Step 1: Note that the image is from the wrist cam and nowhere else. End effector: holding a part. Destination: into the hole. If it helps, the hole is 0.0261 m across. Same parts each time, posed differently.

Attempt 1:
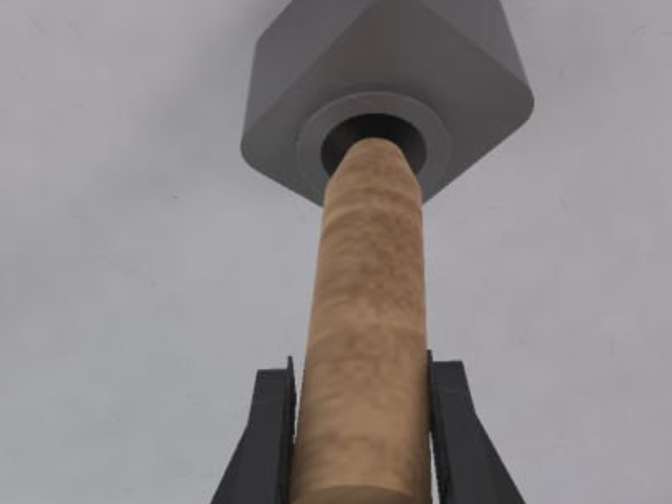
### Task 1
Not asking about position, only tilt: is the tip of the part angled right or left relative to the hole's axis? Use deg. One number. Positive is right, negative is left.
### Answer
4.0
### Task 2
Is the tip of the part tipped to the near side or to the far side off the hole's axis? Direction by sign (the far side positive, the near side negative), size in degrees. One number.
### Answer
3.1
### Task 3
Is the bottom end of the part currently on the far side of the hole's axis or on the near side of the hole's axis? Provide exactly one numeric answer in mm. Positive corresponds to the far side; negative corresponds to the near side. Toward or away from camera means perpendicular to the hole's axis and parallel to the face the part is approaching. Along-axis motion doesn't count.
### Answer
-3
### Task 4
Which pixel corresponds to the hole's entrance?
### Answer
(373, 154)
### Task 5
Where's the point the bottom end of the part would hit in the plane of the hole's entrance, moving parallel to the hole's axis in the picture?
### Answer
(374, 146)
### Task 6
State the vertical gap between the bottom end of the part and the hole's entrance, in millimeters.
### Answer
5

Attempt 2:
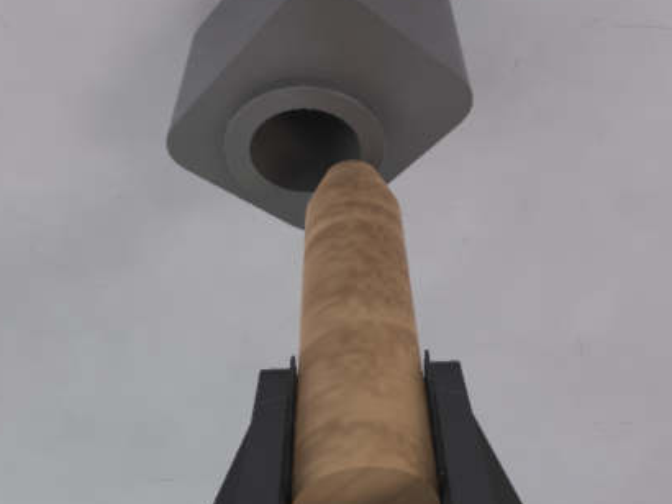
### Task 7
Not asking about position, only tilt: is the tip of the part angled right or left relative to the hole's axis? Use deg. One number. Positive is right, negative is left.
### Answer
0.0
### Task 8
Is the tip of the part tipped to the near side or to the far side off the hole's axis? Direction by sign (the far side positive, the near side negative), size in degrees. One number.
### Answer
9.5
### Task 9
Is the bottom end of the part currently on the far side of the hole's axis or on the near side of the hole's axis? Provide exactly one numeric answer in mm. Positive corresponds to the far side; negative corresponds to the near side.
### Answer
9
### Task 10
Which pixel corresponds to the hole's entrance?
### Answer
(305, 152)
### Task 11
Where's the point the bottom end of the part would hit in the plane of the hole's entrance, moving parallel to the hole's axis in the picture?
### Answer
(351, 180)
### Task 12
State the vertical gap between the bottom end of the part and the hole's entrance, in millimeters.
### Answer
1

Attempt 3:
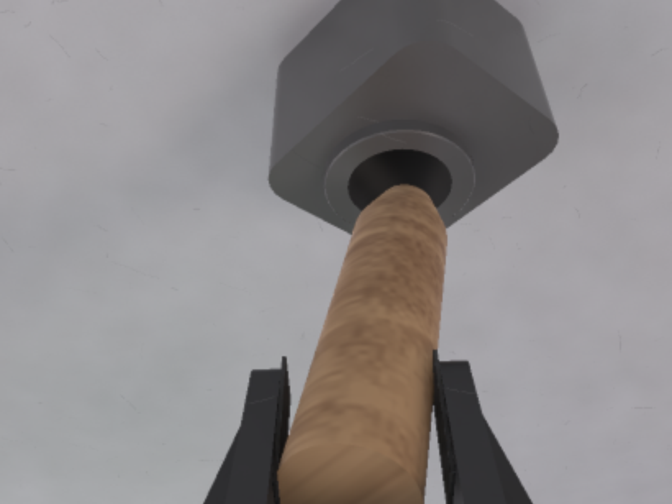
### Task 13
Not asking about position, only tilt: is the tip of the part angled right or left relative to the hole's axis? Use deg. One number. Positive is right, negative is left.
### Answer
8.5
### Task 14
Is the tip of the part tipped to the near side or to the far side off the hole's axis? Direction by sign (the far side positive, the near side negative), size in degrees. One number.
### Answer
20.0
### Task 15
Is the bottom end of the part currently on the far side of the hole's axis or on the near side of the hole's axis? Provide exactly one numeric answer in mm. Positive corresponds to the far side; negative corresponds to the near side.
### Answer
2
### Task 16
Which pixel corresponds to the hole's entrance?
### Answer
(399, 186)
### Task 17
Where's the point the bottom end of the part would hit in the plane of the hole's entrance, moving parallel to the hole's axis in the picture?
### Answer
(404, 192)
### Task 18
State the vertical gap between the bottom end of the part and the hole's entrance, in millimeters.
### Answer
6
